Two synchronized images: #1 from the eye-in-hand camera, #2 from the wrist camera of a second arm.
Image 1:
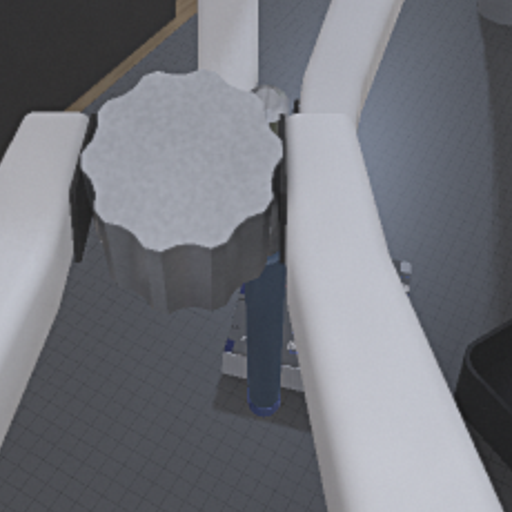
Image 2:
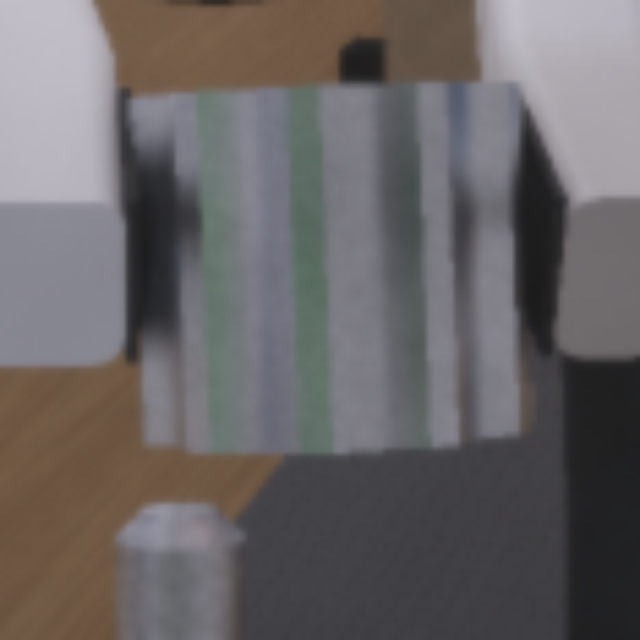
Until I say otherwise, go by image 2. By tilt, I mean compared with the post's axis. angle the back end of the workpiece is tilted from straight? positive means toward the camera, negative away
-2°
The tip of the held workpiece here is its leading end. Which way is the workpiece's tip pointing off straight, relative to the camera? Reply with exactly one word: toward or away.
toward
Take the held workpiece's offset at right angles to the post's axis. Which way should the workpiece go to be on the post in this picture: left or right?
left
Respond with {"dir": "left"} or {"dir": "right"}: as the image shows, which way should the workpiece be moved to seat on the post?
{"dir": "left"}
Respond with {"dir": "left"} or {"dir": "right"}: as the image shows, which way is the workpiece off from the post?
{"dir": "right"}
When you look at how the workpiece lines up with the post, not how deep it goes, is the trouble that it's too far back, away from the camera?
Yes
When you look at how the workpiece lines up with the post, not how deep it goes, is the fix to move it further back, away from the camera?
No
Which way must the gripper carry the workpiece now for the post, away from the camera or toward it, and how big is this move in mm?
Toward the camera, 22 mm.
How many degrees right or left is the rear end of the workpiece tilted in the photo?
2° left.
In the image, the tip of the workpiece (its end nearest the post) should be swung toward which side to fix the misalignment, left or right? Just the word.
left
